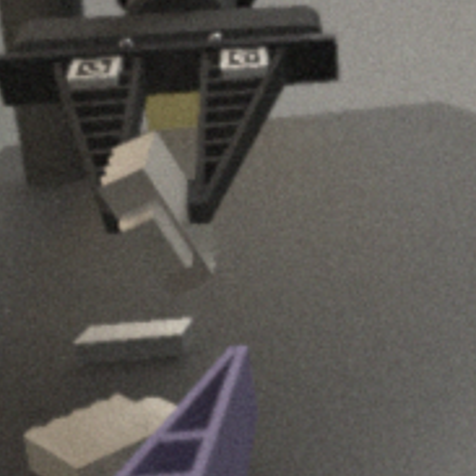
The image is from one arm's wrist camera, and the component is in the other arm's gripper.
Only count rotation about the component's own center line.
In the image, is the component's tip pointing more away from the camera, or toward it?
Toward
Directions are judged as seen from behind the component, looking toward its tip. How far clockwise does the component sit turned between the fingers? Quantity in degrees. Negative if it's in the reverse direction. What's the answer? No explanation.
21
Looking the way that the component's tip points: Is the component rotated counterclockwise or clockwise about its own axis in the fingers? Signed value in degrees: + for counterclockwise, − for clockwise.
-21
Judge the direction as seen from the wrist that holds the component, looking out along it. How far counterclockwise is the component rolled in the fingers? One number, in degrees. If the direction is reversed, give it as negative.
-21
